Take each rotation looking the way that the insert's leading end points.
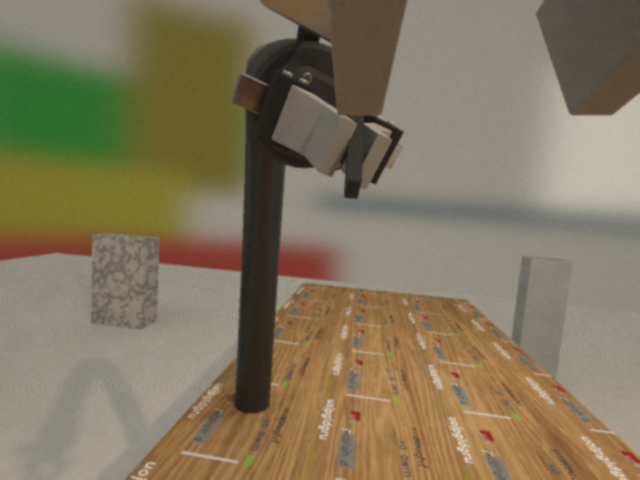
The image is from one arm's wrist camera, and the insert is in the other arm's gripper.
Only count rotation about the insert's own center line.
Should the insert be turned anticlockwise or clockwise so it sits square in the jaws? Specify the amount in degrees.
27 degrees anticlockwise
